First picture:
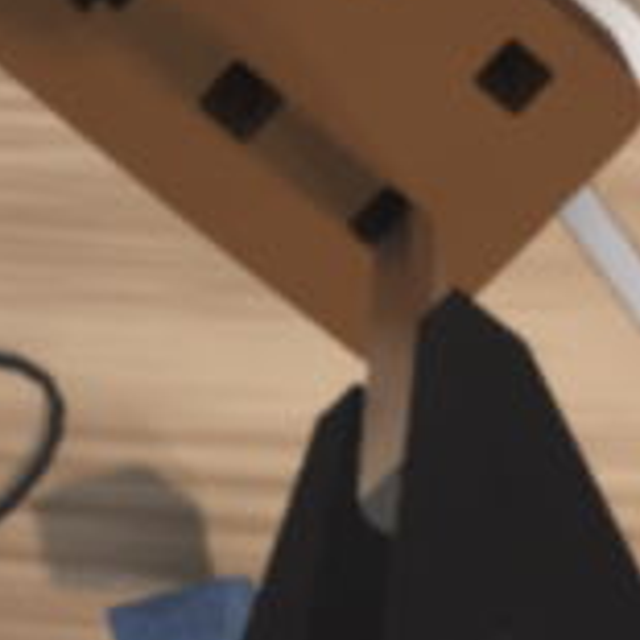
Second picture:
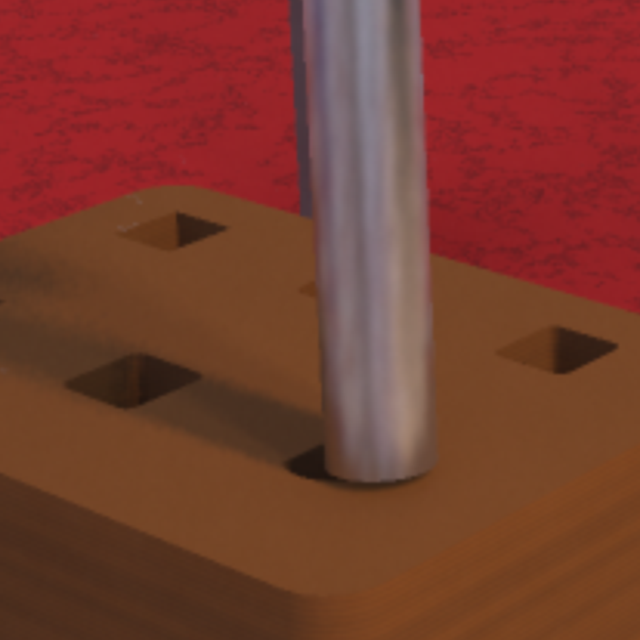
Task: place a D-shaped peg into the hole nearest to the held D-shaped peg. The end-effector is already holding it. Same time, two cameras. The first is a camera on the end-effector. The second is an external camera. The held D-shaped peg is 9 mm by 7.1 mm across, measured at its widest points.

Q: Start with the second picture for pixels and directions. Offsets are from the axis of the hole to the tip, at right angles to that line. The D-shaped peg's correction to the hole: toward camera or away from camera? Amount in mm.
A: Away from camera, 3.2 mm.
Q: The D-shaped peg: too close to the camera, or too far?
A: Too close
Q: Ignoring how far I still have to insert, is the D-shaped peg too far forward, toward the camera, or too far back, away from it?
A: It's too far forward.
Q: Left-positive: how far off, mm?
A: -3.3 mm
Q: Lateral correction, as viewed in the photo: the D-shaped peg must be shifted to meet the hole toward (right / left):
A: Left
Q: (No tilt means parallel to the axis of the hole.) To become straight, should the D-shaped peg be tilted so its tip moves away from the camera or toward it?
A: It should be tilted so its tip moves away from the camera.
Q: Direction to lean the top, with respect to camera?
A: Toward the camera.
